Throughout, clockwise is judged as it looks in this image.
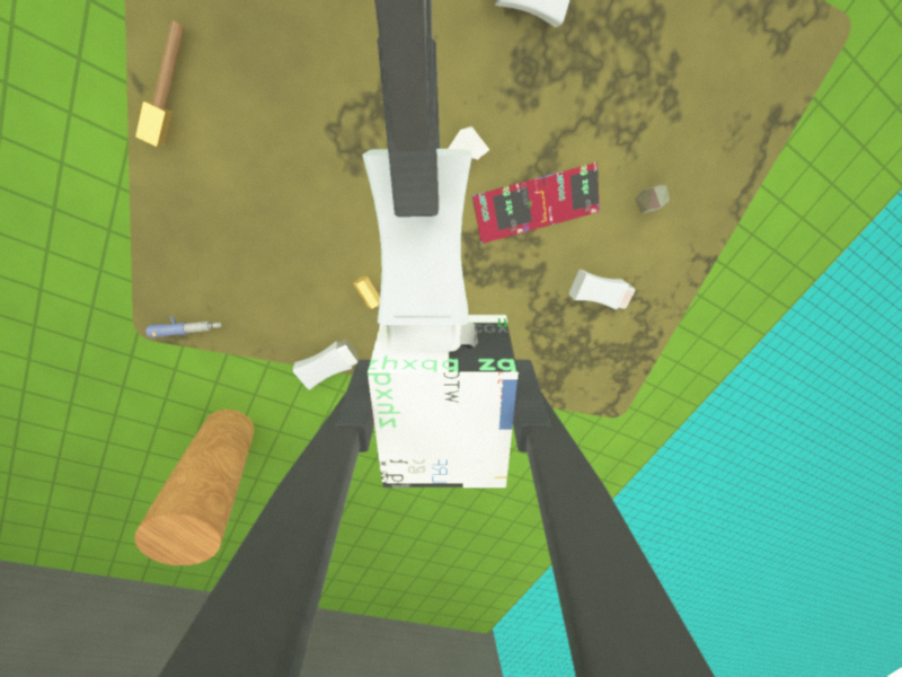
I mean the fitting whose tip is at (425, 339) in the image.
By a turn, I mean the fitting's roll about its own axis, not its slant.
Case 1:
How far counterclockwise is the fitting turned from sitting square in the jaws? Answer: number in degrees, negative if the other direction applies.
0
